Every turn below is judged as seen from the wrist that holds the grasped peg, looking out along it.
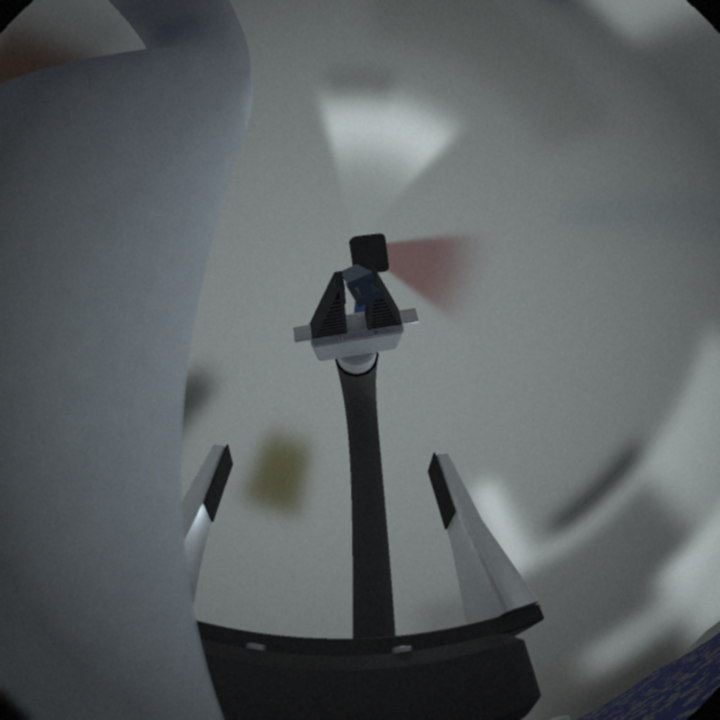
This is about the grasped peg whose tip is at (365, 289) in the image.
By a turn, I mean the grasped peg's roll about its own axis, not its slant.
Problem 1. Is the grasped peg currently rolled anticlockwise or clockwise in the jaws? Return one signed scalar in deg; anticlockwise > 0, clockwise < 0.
-16
